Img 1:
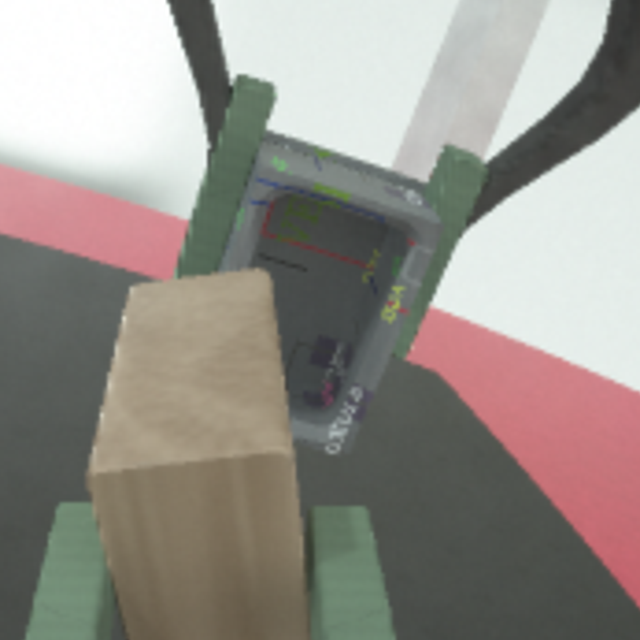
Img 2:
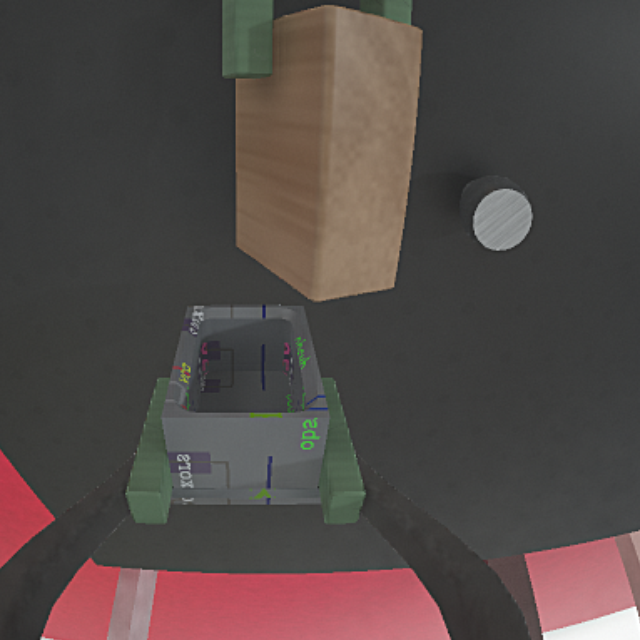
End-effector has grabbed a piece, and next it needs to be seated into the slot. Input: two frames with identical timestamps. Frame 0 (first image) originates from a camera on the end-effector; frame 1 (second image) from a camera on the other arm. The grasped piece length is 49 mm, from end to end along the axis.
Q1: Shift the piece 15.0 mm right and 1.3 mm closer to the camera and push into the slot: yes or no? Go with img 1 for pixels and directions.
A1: No. Twist the piece 25° clockwise, as seen from its back end. Then make that move, and slide it straight in.
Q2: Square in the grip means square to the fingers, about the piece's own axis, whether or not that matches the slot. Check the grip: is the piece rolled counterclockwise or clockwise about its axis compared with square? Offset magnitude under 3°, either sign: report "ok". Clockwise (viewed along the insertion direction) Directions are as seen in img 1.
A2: counterclockwise
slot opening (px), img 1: [308, 320]
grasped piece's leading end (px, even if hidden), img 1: [214, 384]
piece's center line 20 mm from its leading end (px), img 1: [213, 454]
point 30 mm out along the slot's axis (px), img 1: [326, 408]
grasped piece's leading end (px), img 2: [309, 263]
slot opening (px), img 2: [245, 350]
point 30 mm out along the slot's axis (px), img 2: [245, 211]
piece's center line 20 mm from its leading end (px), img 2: [315, 169]
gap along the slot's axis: 17.1 mm
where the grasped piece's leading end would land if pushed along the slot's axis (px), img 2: [303, 334]
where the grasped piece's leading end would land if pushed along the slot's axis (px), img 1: [214, 336]
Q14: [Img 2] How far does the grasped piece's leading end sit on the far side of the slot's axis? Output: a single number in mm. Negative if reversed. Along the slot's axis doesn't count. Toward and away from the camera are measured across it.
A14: +8.2
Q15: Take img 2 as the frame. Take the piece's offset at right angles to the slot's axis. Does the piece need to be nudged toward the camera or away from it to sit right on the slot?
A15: Toward it
